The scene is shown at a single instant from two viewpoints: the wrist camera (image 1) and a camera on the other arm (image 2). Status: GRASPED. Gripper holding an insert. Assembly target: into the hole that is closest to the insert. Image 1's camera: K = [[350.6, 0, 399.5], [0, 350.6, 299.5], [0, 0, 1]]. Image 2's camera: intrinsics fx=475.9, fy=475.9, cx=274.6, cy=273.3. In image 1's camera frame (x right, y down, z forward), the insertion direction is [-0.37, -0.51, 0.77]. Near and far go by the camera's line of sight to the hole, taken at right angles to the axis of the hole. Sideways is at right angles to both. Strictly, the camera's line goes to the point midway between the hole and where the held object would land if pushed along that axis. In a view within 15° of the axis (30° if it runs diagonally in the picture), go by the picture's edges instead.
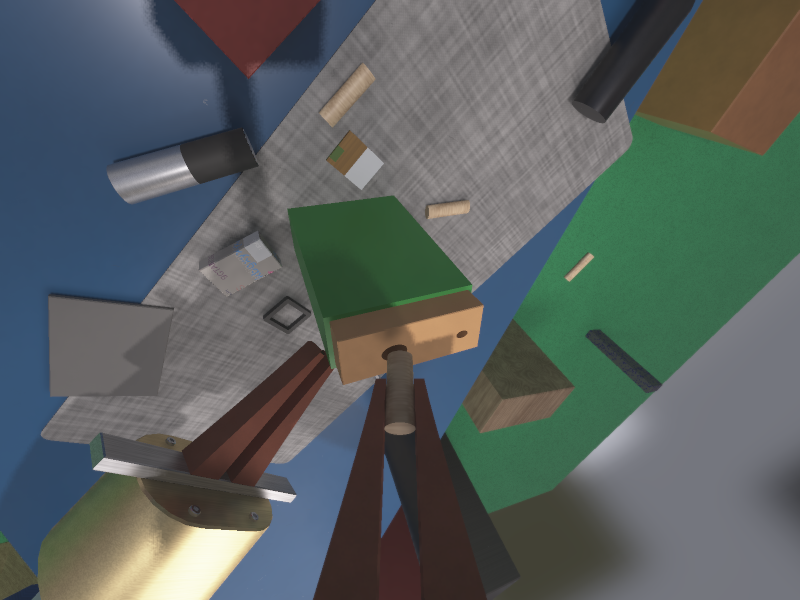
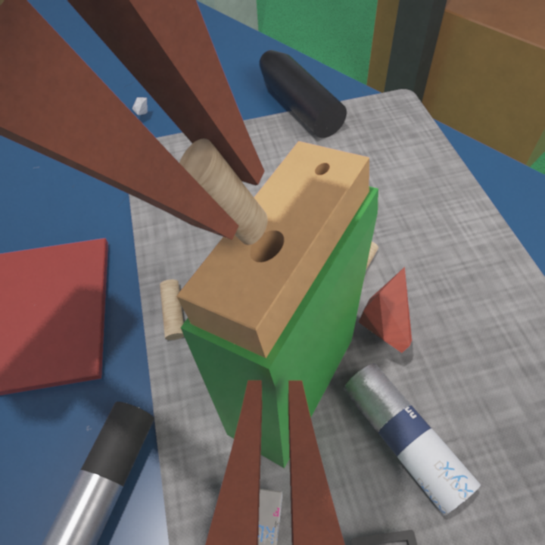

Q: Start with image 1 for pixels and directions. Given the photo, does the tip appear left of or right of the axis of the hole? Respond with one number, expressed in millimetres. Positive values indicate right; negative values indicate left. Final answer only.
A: +1.2
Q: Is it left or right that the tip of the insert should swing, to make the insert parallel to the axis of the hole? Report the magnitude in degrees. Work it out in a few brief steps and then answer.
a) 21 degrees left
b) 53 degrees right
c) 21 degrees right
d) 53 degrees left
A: Tip at x=399, y=356
30 mm back along its center line: x=399, y=412
If it were straight, that would be at x=429, y=406
The difference has a component of 28.1 px left
At about 2.65 px/mm, that's 28.1 / 2.65 = 10.6 mm
Its back end leans asin(10.6 / 30) = 21° that way, so its tip points right
Answer: a
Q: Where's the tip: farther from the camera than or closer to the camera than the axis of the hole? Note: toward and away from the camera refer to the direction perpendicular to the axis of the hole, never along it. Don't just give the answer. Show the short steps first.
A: Image 1: tip at x=399, y=356, hole at x=394, y=352
Image 2: tip at x=253, y=226, hole at x=267, y=246
Let g be the gap along the axis, d the offset away from image 1's camera, and s the offset to the right in image 1
s ≈ 1.2 mm
In image 1 it looks 2.8 mm out along the axis: 0.72 g + 0.7 d = 2.8
In image 2 it looks -2.4 mm across the axis (right is positive): 0.94 d + 0.34 s = -2.4
Solving: g = 6.8 mm, d = -3.0 mm
Answer: Closer
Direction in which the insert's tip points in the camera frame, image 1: [0.00, -0.57, 0.82]
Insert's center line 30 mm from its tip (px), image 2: x=208, y=176
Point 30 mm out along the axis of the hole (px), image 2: x=247, y=165
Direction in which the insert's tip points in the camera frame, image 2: [0.30, 0.29, 0.91]
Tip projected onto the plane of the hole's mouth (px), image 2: x=257, y=242
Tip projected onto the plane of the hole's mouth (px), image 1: x=394, y=347
